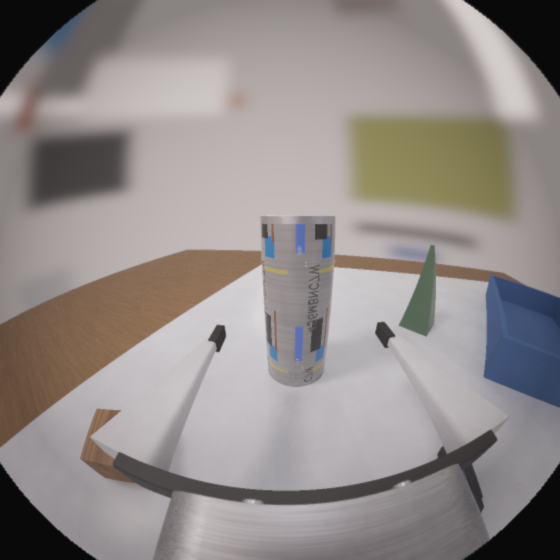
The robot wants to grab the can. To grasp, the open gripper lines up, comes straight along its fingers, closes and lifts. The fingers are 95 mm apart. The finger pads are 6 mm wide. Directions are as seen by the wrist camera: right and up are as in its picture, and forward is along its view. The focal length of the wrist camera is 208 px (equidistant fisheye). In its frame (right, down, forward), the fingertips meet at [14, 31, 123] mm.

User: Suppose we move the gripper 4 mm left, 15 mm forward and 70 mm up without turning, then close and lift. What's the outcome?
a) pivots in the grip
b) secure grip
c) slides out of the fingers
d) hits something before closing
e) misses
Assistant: b

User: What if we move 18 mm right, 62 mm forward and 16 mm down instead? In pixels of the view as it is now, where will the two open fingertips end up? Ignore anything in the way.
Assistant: [263, 331] and [363, 329]

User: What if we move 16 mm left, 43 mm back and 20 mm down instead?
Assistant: [176, 388] and [379, 390]

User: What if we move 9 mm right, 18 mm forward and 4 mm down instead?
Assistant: [245, 330] and [375, 327]

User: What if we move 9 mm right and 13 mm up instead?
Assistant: [240, 310] and [389, 307]

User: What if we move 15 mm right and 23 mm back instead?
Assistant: [242, 342] and [414, 334]

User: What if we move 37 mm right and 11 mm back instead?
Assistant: [286, 336] and [429, 326]

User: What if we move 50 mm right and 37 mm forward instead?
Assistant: [301, 320] and [406, 314]

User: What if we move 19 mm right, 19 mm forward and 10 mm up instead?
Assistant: [259, 311] and [388, 308]
